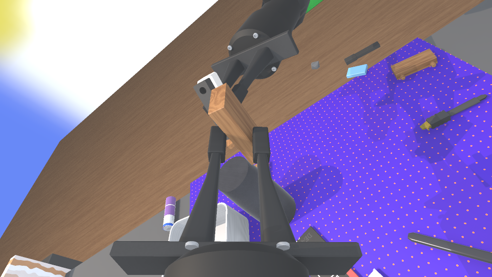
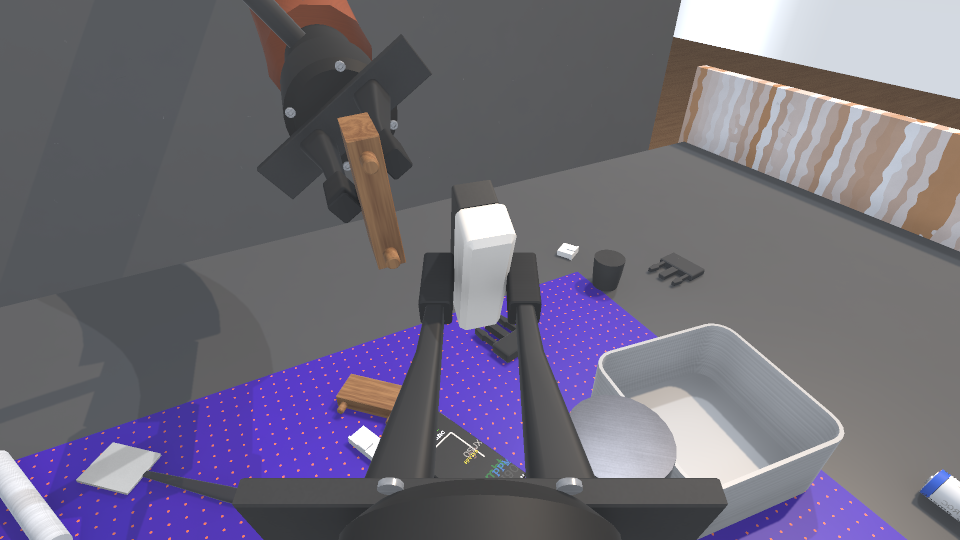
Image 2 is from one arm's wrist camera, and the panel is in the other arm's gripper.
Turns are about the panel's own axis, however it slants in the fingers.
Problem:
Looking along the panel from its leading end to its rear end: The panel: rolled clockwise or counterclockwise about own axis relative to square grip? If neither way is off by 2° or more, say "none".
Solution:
Clockwise
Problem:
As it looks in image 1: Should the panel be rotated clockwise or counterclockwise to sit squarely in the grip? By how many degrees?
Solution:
Clockwise, 31°
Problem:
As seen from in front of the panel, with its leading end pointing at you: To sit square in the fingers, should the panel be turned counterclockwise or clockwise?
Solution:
Counterclockwise
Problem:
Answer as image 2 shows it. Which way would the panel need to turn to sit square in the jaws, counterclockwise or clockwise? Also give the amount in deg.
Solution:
Counterclockwise, 31°
